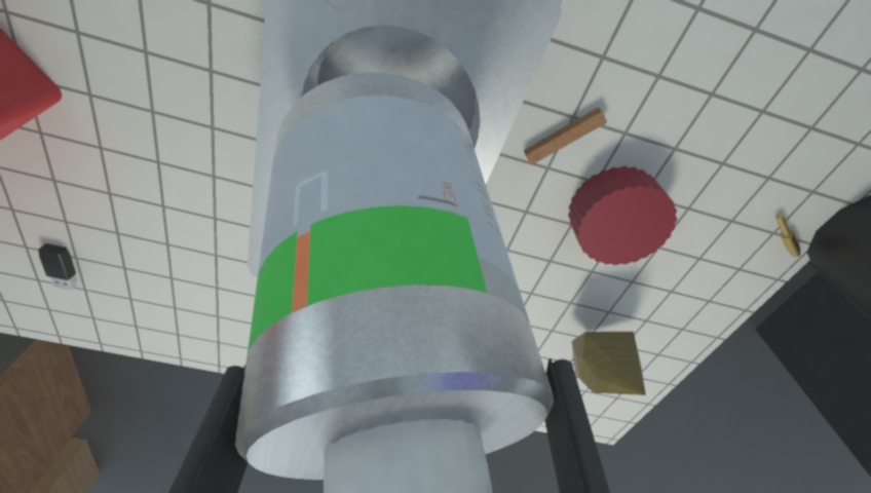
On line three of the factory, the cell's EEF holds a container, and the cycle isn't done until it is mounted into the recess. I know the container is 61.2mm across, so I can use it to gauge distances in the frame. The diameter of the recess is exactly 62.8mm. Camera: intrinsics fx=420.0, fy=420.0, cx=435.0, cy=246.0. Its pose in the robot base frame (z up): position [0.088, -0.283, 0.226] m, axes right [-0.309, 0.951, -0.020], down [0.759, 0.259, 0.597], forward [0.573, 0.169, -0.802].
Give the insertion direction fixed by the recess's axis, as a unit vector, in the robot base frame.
[0.00, 0.00, -1.00]

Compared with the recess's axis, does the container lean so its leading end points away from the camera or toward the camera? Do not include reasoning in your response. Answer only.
Toward

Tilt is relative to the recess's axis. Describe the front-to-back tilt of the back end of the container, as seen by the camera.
Leaning away from the camera

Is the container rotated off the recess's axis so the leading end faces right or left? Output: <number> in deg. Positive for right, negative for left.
-14

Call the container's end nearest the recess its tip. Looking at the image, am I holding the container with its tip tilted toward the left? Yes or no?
Yes

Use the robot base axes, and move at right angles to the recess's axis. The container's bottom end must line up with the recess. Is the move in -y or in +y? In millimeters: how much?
1 mm +y

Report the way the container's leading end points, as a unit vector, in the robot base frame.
[-0.20, -0.24, -0.95]

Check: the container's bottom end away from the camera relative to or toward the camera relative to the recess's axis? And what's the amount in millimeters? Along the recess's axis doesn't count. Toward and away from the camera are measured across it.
5 mm away

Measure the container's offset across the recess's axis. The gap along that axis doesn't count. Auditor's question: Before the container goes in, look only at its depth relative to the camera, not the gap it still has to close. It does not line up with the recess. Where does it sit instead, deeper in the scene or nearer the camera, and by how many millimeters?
Deeper in the scene, 5 mm

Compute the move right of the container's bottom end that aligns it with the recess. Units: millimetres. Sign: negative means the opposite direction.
1

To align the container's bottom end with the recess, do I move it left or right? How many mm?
1 mm right

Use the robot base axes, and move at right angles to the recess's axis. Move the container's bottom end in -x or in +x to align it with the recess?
-x

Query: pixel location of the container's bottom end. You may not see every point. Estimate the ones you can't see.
(376, 158)

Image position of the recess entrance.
(390, 124)

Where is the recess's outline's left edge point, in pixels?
(301, 93)

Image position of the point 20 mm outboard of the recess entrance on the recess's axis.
(383, 147)

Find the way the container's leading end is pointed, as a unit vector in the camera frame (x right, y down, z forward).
[-0.15, -0.78, 0.61]

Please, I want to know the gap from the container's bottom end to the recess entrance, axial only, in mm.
19

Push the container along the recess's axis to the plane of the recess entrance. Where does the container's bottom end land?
(383, 136)
